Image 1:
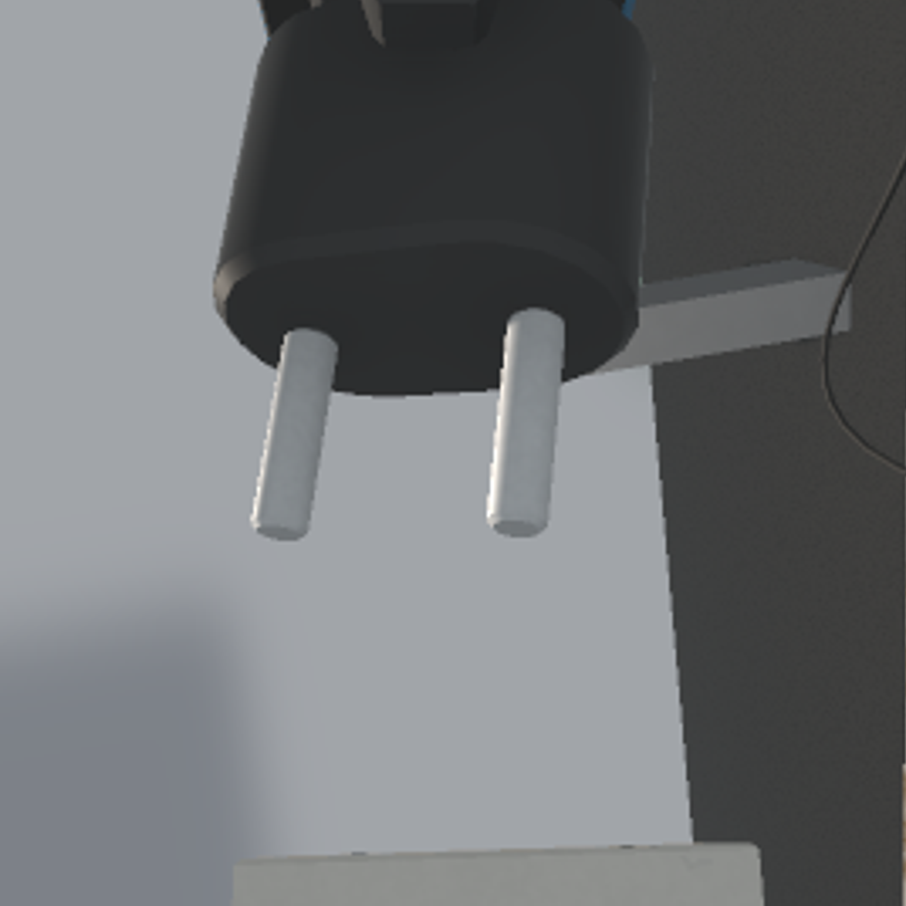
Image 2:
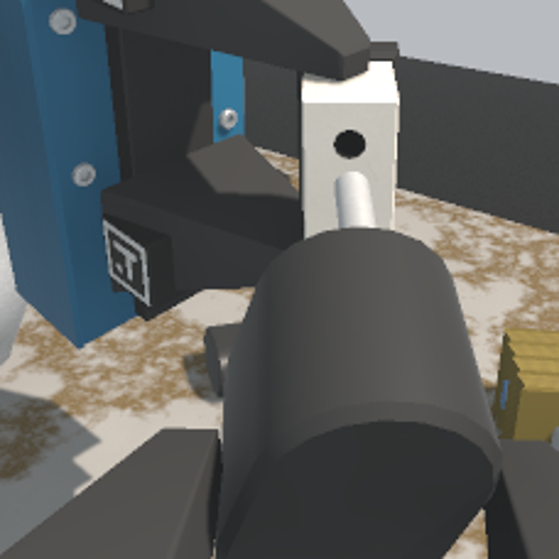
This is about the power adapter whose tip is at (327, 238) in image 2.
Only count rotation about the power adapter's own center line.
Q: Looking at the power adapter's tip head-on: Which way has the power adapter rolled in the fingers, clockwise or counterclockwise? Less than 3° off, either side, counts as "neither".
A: counterclockwise
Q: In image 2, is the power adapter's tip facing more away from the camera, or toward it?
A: away
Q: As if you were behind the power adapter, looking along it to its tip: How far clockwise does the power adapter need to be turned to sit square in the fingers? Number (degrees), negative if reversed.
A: -19
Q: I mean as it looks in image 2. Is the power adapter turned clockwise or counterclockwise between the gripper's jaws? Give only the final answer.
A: clockwise
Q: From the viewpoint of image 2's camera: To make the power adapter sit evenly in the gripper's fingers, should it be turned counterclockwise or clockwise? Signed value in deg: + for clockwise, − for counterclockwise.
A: -19
